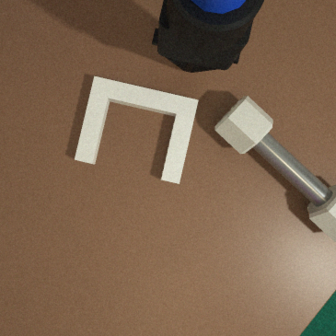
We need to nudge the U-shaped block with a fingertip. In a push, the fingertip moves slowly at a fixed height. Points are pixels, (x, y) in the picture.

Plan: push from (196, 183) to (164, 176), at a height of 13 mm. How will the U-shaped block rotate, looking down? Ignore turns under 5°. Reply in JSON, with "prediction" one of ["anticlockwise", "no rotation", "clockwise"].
{"prediction": "clockwise"}

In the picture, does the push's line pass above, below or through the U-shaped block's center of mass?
Below it

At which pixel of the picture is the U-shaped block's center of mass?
(139, 121)

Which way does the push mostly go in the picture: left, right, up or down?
left
